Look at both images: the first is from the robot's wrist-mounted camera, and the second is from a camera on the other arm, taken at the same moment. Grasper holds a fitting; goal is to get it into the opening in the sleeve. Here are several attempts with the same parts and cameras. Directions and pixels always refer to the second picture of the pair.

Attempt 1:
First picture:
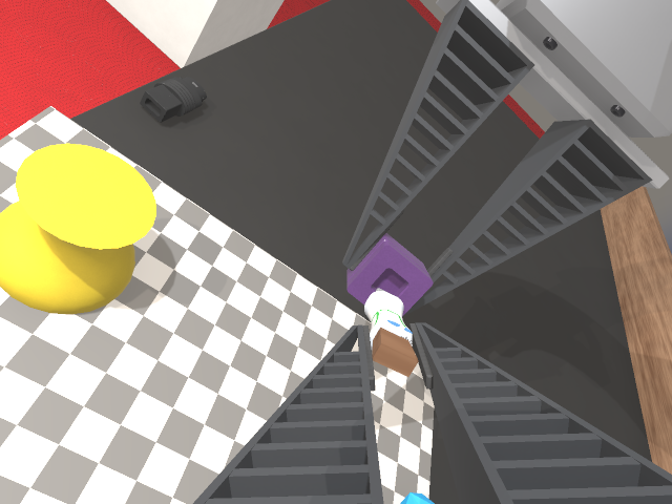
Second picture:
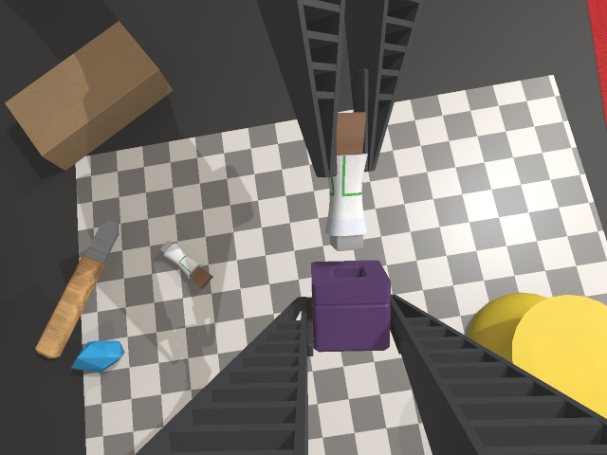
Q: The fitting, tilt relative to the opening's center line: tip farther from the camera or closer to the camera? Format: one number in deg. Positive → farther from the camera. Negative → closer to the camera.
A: 0.3
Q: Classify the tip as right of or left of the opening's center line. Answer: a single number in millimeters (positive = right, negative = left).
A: -0.5
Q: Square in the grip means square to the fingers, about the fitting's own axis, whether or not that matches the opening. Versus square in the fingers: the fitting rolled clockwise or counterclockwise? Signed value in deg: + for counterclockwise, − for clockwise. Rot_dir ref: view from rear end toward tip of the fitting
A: -29.8
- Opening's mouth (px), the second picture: (347, 271)
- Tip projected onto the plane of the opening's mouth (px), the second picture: (346, 267)

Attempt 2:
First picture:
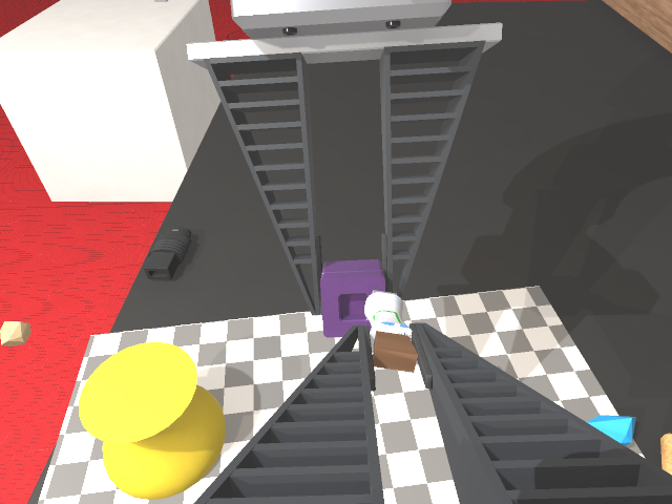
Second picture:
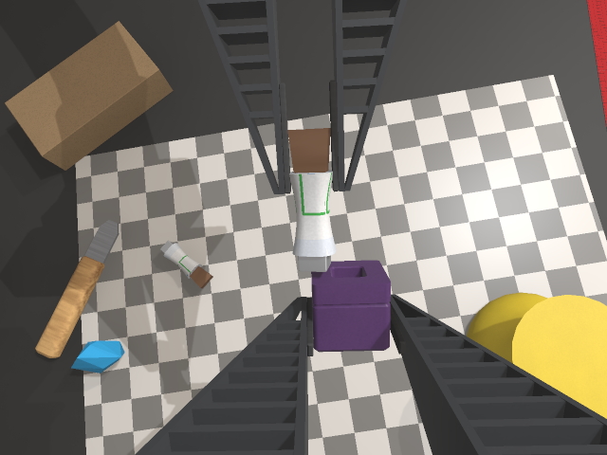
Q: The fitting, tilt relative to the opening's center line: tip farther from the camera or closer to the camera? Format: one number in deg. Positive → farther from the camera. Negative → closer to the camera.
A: 0.0
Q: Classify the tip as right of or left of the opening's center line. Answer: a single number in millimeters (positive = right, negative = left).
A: -11.1
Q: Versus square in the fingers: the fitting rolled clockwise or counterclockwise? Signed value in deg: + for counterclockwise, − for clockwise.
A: -11.9
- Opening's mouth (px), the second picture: (347, 271)
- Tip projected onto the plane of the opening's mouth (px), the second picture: (315, 275)

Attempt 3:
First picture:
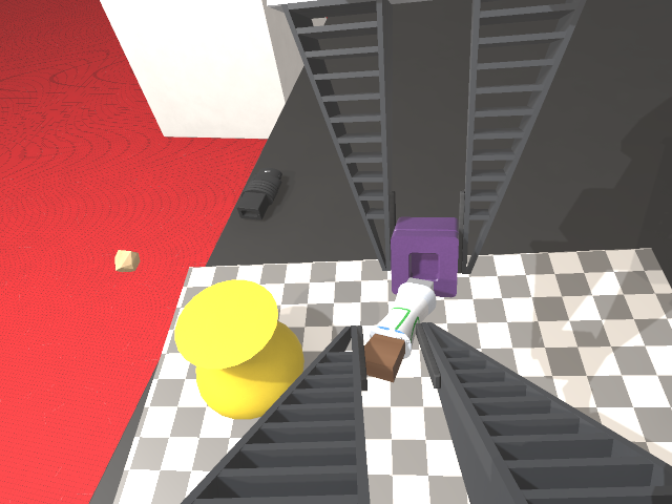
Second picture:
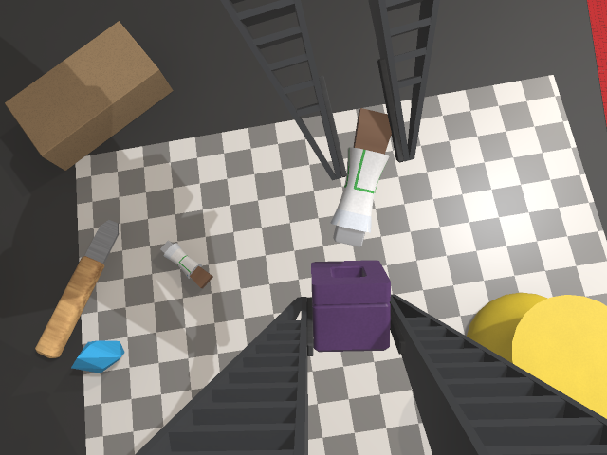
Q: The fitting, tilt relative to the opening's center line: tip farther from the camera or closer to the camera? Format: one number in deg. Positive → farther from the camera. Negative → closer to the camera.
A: -8.8
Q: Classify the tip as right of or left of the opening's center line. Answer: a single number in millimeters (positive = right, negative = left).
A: -0.3
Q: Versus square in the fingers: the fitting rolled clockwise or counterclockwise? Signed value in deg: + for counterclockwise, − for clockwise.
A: 3.7
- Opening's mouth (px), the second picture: (347, 271)
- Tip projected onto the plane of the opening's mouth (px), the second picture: (347, 266)

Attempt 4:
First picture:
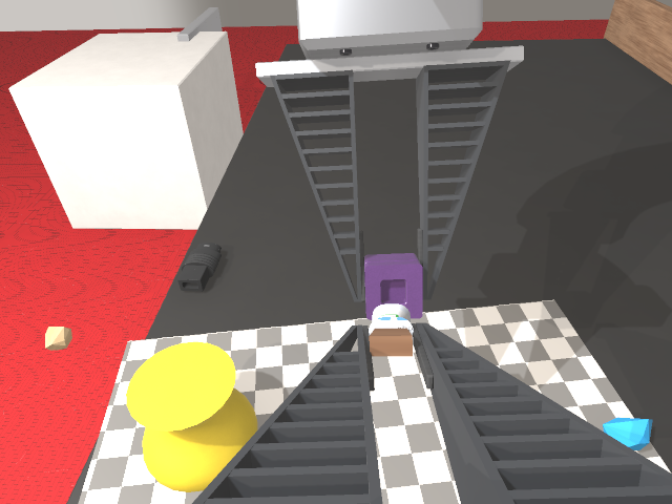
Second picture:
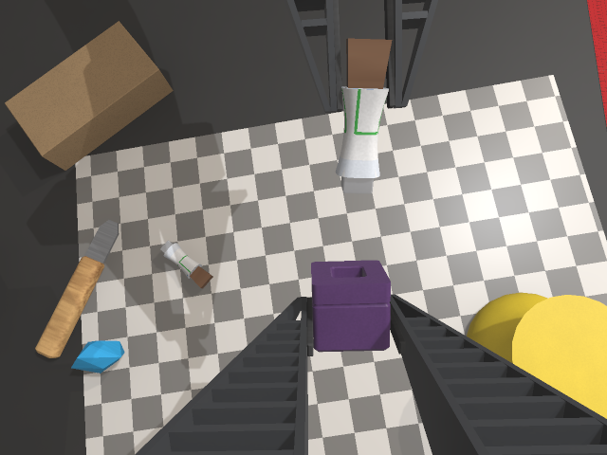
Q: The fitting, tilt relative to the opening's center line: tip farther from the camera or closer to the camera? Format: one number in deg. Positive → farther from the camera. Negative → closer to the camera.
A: 9.0
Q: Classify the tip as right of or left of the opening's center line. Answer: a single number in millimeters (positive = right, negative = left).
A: 2.9
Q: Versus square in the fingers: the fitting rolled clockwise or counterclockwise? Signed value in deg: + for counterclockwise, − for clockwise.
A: -0.6
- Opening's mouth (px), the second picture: (347, 271)
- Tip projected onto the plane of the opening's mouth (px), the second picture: (356, 270)

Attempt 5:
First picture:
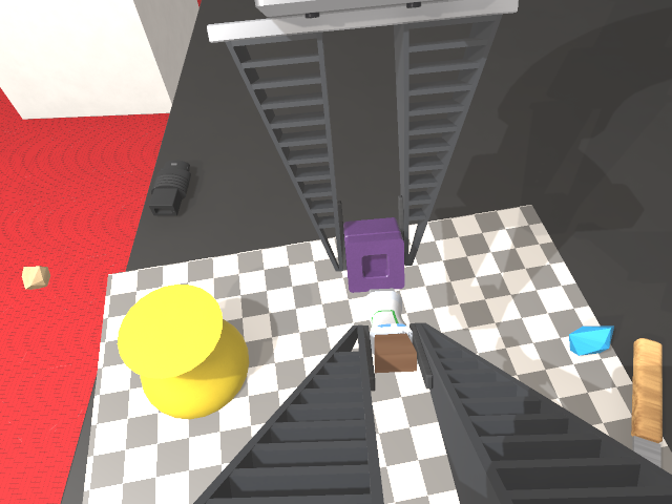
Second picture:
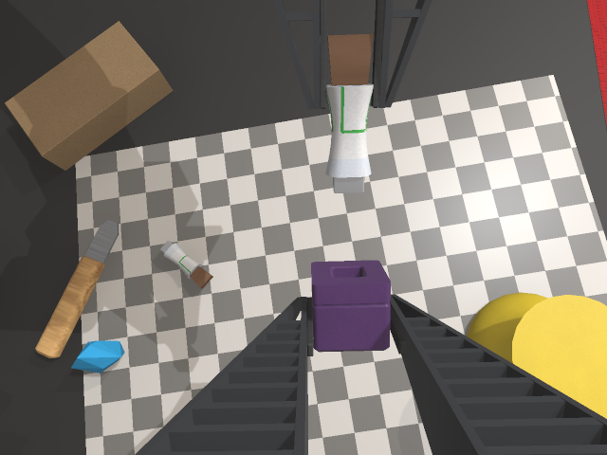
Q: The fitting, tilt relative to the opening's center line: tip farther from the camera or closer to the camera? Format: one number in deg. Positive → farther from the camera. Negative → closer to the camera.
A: 9.3
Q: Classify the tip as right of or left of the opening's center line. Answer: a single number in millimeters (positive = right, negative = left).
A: 0.3
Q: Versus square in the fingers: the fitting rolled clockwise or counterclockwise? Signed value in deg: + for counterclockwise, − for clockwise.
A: 0.0
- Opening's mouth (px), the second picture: (347, 271)
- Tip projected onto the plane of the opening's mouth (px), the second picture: (348, 273)
